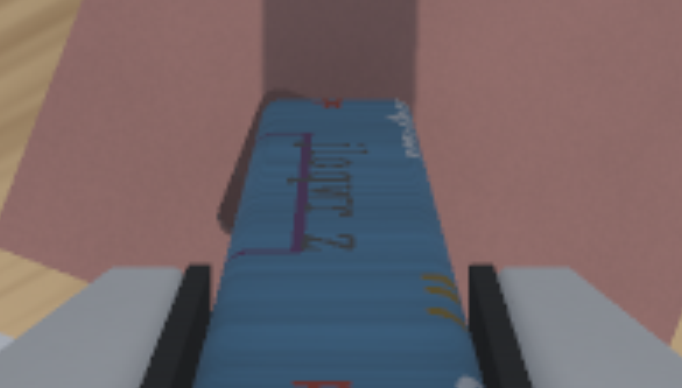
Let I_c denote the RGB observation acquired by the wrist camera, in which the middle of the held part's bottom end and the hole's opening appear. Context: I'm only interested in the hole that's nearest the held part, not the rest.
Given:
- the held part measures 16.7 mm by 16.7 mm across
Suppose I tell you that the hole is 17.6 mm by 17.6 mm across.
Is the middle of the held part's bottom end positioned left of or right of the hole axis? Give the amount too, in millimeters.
right, 2.7 mm
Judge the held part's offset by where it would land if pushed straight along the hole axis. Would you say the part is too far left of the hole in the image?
No
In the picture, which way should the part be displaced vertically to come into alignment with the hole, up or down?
Down
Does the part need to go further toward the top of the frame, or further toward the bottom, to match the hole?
Further toward the bottom
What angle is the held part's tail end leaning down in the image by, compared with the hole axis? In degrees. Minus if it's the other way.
0
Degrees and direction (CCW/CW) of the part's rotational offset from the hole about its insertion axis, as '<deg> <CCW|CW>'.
21 CCW
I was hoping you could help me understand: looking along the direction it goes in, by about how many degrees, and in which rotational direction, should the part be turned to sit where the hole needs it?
21° clockwise
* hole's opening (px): (312, 183)
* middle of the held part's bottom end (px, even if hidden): (336, 173)
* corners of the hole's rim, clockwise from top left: (267, 82), (414, 138), (357, 285), (210, 228)
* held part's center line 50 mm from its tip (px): (337, 353)
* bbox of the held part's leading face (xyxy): [266, 102, 407, 244]
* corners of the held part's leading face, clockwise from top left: (266, 103), (407, 102), (407, 243), (266, 244)
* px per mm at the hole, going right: 8.9
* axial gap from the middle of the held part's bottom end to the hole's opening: 0.3 mm
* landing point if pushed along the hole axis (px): (336, 172)
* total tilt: 1 deg
